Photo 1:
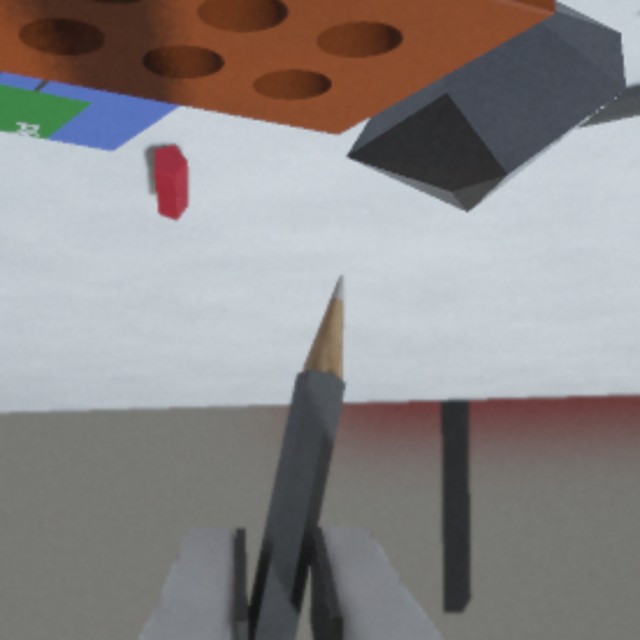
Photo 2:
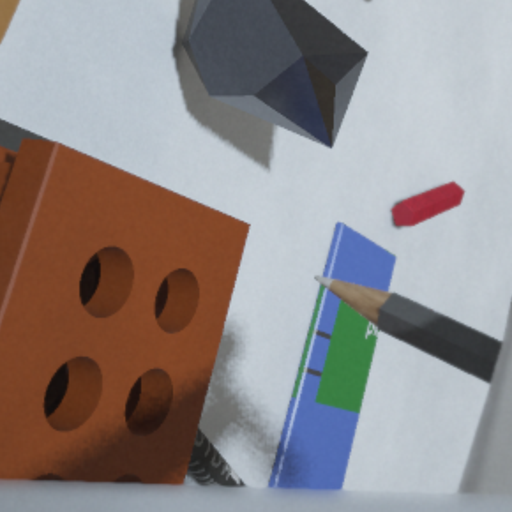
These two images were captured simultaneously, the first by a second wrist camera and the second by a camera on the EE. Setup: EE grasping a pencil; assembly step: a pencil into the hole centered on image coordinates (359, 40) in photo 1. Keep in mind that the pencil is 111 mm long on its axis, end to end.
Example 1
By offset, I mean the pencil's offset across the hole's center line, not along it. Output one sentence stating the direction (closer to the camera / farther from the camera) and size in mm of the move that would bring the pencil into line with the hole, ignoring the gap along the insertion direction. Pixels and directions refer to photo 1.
Move it 16.9 mm closer to the camera.
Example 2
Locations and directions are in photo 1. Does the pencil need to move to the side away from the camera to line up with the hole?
No
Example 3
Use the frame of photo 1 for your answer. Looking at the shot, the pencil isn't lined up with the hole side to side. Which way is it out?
Left
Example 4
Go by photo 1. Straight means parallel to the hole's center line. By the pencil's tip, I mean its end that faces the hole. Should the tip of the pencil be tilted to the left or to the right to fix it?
The tip should be tilted to the left.
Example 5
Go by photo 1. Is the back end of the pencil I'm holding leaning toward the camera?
Yes.
